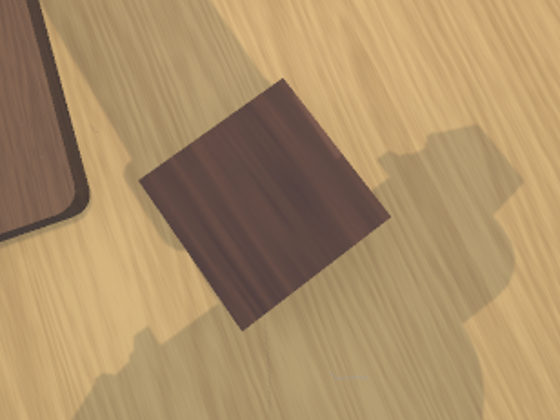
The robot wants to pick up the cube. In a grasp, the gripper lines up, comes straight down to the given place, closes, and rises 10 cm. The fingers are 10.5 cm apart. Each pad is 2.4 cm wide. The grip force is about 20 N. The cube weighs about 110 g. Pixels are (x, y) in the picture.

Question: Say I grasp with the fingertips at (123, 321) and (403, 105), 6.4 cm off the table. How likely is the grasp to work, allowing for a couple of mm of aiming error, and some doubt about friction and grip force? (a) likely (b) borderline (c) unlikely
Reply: c
